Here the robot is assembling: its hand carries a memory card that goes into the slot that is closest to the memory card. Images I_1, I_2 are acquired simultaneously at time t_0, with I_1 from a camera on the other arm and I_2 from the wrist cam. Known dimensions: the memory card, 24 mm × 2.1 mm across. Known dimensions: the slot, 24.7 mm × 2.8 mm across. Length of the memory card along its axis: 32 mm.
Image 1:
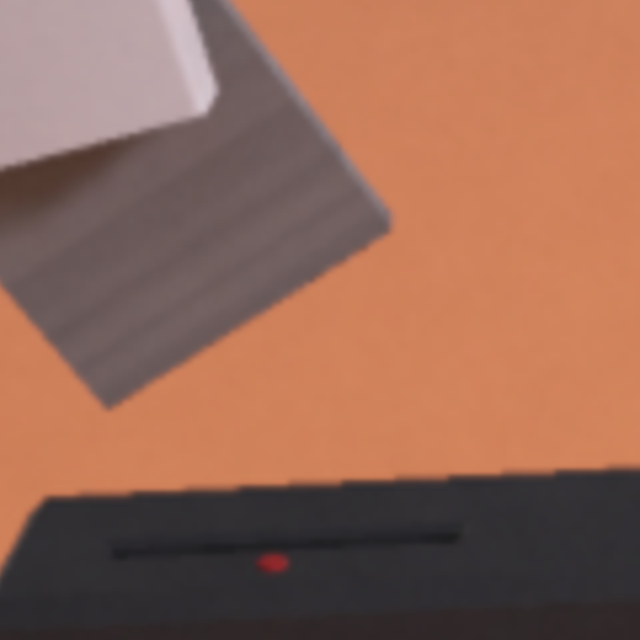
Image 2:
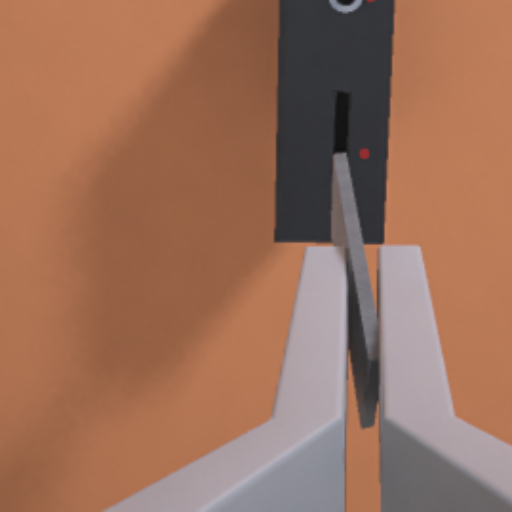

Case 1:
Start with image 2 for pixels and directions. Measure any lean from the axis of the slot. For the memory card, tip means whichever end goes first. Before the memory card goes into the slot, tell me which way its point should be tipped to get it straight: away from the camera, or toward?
Away
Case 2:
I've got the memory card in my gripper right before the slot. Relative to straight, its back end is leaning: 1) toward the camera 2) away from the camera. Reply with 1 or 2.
2
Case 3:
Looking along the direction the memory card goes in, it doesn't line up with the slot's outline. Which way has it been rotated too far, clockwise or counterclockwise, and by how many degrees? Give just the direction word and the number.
counterclockwise 2
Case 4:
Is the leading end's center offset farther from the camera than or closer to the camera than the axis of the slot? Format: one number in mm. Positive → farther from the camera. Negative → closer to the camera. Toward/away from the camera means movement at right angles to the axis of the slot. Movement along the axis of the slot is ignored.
0.2
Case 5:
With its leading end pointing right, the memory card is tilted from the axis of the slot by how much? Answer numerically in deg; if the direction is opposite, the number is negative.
-12
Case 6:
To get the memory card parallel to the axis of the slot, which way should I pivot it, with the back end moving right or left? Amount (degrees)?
Left, 12°
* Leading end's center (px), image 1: (249, 316)
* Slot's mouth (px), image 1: (281, 540)
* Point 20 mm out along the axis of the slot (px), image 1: (244, 260)
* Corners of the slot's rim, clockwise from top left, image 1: (111, 541), (458, 524), (454, 539), (104, 556)
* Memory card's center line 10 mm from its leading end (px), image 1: (157, 201)
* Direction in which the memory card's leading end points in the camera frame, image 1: [0.53, 0.62, 0.57]
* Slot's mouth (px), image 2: (340, 152)
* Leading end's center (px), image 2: (337, 194)
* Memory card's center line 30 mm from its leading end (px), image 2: (369, 381)
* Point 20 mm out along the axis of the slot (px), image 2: (337, 205)
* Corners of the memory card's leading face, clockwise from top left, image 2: (333, 153), (345, 152), (341, 230), (330, 232)
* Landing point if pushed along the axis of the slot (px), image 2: (340, 153)
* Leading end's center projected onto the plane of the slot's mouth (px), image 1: (279, 540)
